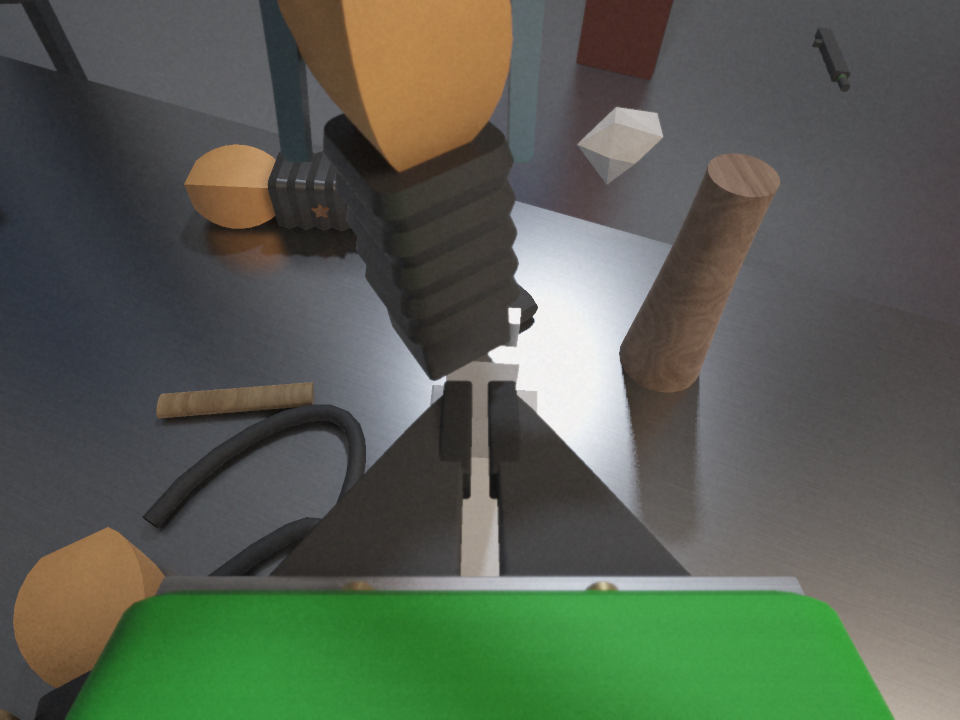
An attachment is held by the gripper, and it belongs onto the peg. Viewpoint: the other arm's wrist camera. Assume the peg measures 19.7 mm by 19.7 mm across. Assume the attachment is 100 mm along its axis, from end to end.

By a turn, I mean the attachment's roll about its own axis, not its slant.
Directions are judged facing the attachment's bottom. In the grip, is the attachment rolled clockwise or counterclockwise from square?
Clockwise
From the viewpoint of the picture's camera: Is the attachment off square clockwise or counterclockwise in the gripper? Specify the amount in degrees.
Counterclockwise, 29.9°
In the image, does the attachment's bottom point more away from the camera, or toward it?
Away
